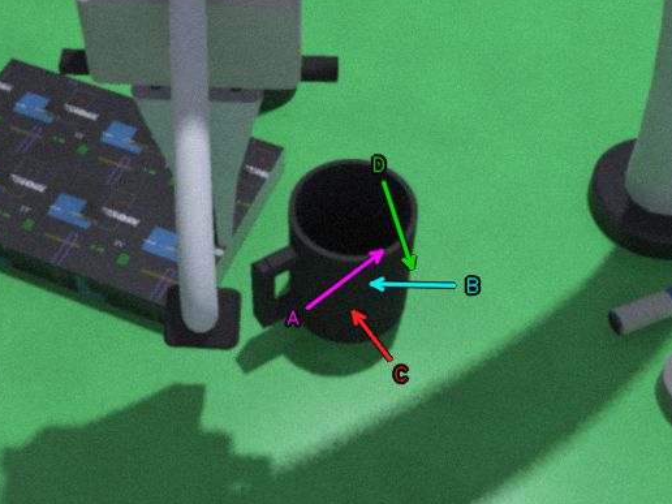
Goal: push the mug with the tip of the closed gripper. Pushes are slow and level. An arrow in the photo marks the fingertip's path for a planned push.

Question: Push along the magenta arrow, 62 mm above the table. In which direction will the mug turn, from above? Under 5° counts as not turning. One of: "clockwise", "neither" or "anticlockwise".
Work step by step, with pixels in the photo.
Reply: The push goes from (307, 307) to (382, 251).
In the photo, it goes mostly right.
The center of mass is at (341, 263). Projected to the push's height, it's at (342, 238).
The push's line passes below the center of mass.
Pushing right, below the center of mass, turns it counterclockwise.
Answer: anticlockwise
